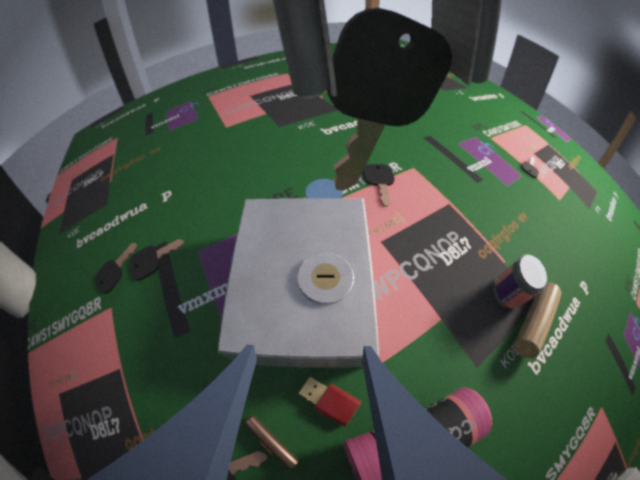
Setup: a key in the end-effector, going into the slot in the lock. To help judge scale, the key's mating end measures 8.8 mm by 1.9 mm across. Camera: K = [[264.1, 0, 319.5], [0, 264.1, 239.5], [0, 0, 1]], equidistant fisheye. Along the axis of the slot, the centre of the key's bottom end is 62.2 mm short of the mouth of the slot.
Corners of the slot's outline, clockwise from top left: (316, 274), (334, 274), (334, 278), (316, 278)

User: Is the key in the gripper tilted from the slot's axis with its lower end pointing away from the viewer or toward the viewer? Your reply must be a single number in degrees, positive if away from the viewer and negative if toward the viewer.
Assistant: -4

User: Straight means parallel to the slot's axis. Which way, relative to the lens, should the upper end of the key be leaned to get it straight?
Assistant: Toward the lens

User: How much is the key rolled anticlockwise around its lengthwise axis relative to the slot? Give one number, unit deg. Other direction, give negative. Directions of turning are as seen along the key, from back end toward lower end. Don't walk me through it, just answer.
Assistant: +10

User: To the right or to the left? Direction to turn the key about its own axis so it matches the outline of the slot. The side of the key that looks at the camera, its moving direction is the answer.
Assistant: Left
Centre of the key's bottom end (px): (339, 188)
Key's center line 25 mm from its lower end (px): (369, 118)

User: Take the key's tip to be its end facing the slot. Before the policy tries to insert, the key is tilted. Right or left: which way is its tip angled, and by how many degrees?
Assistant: Left, 16 degrees

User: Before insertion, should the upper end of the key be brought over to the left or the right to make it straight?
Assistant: left
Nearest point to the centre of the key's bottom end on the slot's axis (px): (327, 186)

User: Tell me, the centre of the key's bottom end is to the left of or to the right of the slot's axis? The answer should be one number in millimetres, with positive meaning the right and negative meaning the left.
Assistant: +4

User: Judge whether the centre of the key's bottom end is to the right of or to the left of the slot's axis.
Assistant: Right
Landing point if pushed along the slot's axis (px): (332, 277)
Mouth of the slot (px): (325, 276)
